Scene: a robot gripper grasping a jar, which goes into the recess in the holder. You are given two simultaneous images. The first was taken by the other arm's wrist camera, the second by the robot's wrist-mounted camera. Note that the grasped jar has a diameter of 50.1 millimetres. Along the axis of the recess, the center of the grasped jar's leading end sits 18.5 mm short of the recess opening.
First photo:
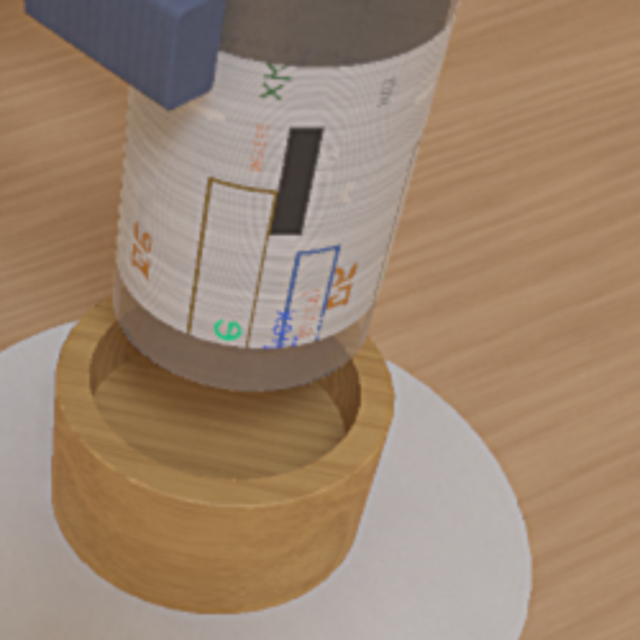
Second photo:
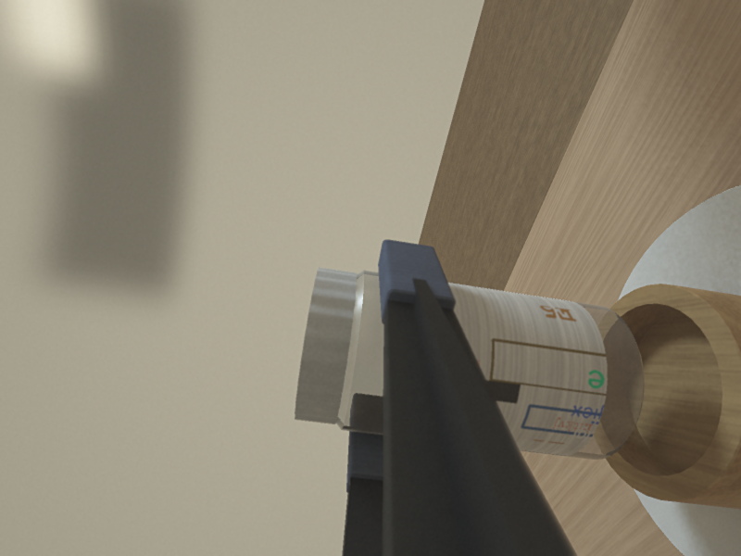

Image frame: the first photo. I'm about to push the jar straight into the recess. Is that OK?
Yes. It's lined up and straight, so guide it straight in.
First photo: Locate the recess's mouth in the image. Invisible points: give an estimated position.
[224, 379]
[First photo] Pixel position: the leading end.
[239, 309]
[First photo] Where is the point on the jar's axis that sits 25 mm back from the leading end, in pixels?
[258, 202]
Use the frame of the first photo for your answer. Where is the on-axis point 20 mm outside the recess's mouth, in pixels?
[237, 304]
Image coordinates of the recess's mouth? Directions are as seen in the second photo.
[645, 385]
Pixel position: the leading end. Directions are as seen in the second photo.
[593, 379]
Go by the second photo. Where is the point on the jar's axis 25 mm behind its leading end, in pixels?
[522, 370]
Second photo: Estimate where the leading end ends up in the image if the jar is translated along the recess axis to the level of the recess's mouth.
[644, 386]
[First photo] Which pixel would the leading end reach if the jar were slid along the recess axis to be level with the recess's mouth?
[227, 378]
